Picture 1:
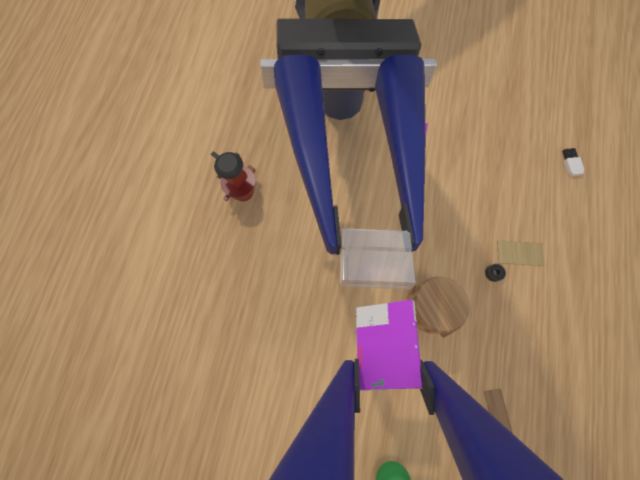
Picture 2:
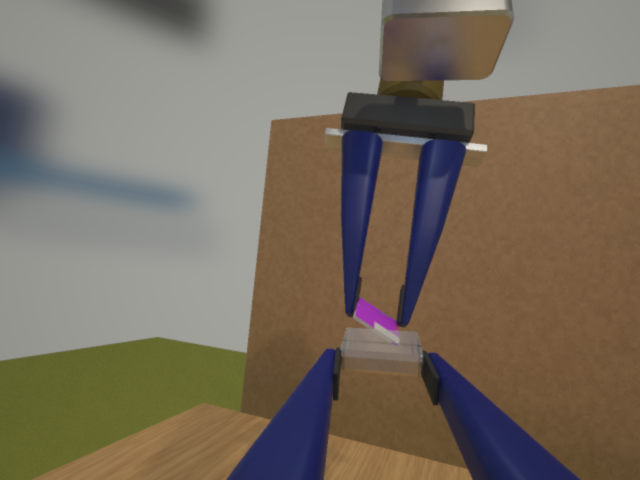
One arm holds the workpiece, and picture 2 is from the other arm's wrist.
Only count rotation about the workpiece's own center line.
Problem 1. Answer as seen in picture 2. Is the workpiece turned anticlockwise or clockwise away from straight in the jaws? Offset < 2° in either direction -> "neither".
Clockwise
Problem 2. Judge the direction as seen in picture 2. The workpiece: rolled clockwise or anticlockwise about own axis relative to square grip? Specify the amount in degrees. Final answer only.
24° clockwise
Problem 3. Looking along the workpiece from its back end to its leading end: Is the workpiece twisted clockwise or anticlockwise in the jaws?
Anticlockwise
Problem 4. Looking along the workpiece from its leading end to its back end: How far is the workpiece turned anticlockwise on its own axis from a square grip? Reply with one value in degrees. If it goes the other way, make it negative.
-24
